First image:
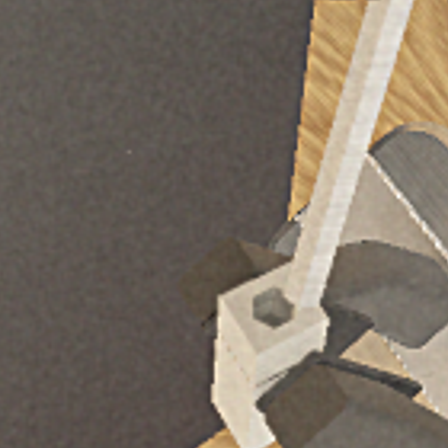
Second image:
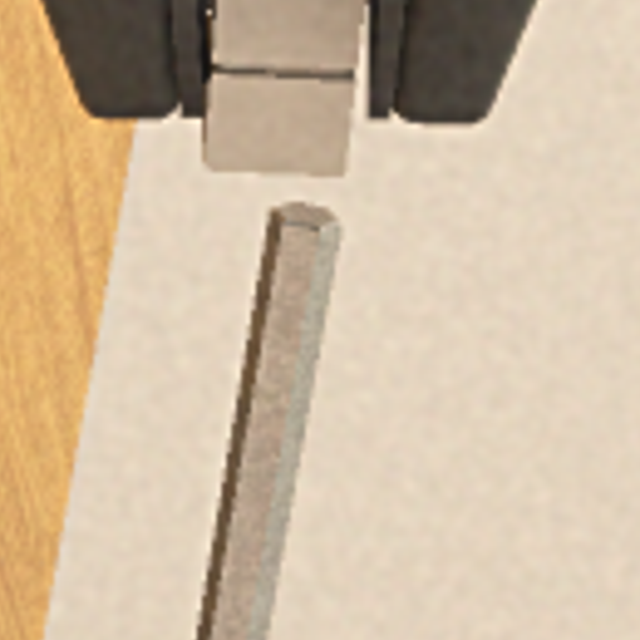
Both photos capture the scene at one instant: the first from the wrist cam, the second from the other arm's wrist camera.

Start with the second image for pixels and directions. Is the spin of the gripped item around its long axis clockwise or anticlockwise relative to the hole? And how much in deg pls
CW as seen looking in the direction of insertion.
clockwise, 17°

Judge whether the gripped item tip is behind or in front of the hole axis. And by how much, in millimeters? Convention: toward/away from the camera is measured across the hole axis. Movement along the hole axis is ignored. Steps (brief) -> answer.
The second image: tip at (307, 213), hole at (271, 134)
The first image: tip at (302, 295), hole at (274, 307)
Let g be the gap along the axis, d the offset away from the second image's camera, and s the offset to the right in the second image
s ≈ 2.7 mm
In the second image it looks 4.6 mm out along the axis: 0.86 g - 0.51 d + 0.01 s = 4.6
In the first image it looks 2.9 mm across the axis (right is positive): -0.74 d + 0.67 s = 2.9
Solving: g = 4.4 mm, d = -1.5 mm
=> in front, 1.5 mm

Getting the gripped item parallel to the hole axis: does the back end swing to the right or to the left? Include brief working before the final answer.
Tip at (307, 213)
20 mm back along its center line: (255, 502)
If it were straight, that would be at (279, 467)
The difference has a component of 20.0 px to the left
At about 15.34 px/mm, that's 20.0 / 15.34 = 1.3 mm
Its back end leans asin(1.3 / 20) = 4° that way, so its tip points to the right
=> right

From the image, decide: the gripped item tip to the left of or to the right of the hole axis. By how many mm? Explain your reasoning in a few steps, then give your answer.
Tip at (307, 213), hole at (271, 134)
Gap along the axis ≈ 4.5 mm
Pushed straight in, it lands at (313, 151)
Its miss has a component of 43.9 px to the right
Scale that way ≈ 16.38 px/mm
Offset = 43.9 / 16.38 = 2.7 mm
=> right, 2.7 mm

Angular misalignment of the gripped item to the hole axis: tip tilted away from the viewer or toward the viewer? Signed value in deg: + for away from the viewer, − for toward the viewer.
13
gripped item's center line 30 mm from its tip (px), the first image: (365, 85)
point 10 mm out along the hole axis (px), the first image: (280, 256)
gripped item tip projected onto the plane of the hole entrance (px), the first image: (299, 317)
